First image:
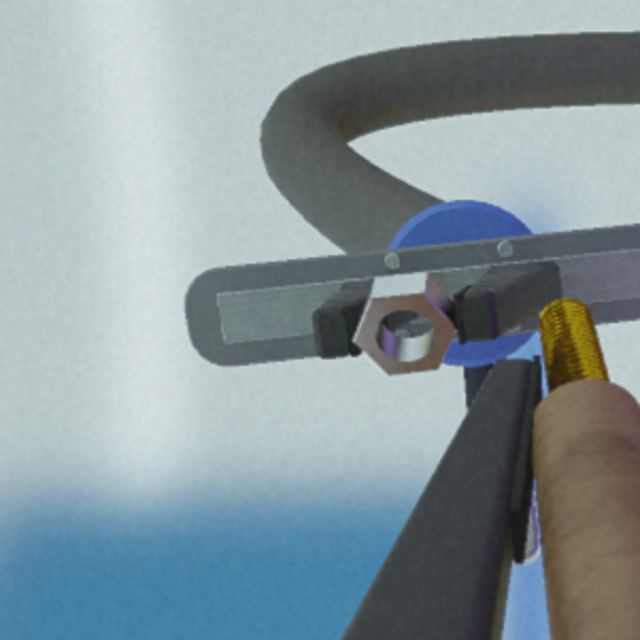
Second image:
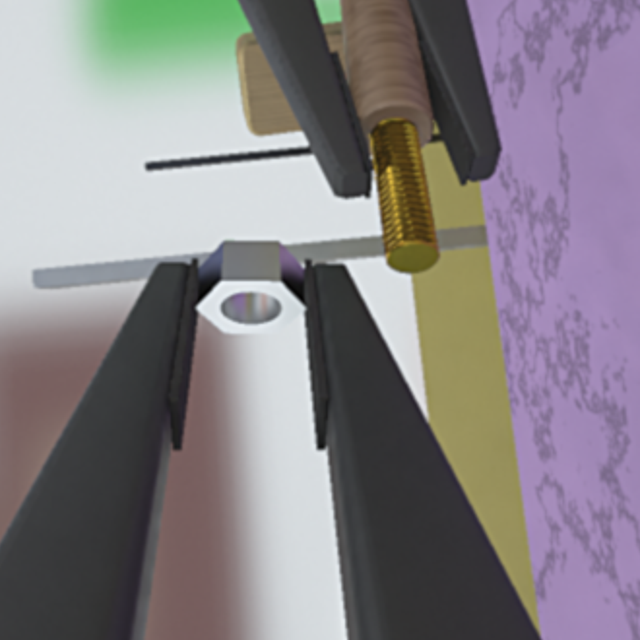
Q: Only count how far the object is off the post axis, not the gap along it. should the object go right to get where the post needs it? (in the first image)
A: yes

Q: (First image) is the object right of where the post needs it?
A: no

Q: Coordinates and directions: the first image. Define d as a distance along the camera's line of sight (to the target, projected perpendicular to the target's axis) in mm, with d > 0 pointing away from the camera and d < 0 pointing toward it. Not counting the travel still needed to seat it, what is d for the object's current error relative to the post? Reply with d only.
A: 3.5

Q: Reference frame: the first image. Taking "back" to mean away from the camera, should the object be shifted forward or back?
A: forward
